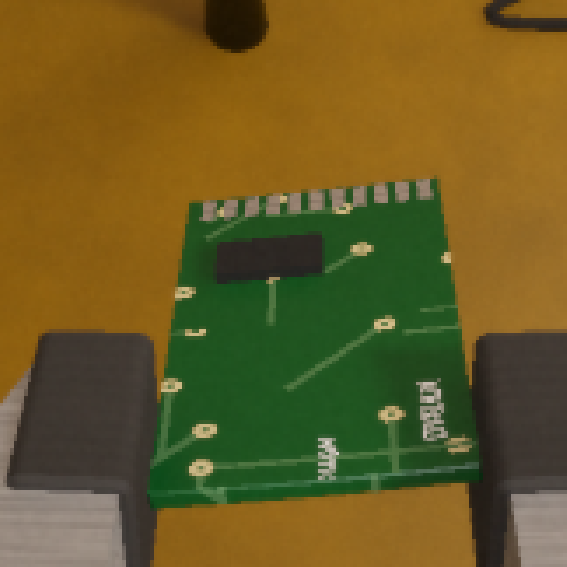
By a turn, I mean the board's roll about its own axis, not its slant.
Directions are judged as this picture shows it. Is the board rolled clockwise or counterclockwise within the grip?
Counterclockwise

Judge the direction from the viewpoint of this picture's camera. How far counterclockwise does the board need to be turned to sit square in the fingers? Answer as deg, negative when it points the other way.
-7
